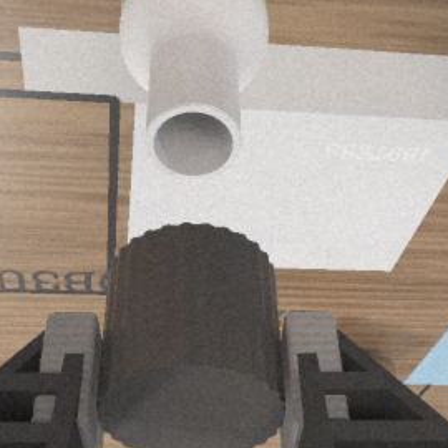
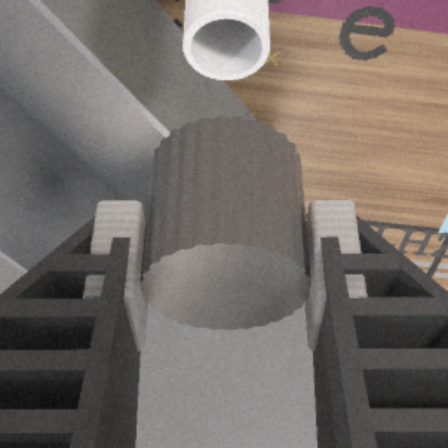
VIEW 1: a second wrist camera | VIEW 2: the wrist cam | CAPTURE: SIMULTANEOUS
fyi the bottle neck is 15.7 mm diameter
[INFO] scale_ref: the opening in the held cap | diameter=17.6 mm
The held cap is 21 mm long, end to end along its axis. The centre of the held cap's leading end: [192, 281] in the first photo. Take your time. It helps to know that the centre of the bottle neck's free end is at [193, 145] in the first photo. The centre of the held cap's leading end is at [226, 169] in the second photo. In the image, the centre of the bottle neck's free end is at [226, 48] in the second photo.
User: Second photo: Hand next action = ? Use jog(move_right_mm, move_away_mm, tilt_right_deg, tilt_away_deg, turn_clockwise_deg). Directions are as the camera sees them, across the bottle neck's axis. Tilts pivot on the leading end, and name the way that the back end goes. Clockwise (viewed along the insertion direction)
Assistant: jog(-0.1, 0.3, 0, 0, 0)
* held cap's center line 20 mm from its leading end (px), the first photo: [191, 406]
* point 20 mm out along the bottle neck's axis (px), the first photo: [192, 235]
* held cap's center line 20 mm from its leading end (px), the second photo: [225, 282]
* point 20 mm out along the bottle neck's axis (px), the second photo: [226, 130]
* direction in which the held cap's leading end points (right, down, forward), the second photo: [0.00, -0.81, 0.59]
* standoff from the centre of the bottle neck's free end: 28 mm
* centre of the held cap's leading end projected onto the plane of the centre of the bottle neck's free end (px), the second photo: [226, 47]
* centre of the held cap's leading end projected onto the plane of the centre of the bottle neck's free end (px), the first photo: [192, 146]
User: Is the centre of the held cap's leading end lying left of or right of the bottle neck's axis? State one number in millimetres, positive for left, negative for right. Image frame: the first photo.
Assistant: 0
